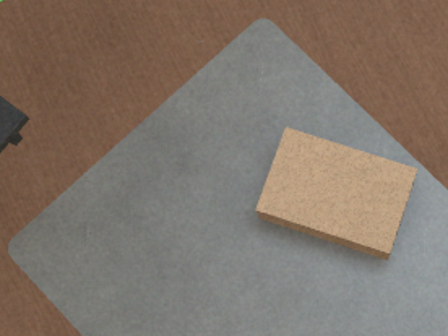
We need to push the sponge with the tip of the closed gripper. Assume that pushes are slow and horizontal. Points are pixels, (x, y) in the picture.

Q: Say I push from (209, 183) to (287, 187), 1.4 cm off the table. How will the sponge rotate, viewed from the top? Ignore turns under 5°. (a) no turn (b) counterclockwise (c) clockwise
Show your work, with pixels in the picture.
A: In the picture, it goes mostly right.
The center of mass is at (337, 194).
The push's line passes through the center of mass.
Pushing right, through the center of mass, slides it with almost no turn.
Answer: a
